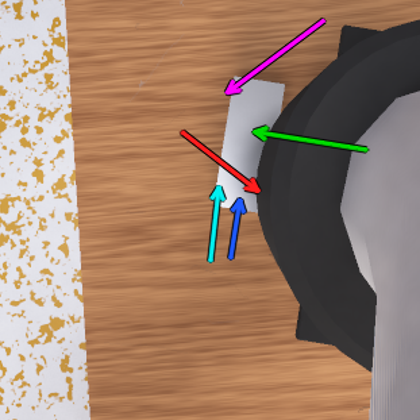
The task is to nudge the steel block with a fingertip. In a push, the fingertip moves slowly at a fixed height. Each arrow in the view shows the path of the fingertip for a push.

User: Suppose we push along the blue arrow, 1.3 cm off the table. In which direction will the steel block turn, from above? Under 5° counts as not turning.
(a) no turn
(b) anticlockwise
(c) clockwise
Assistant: a
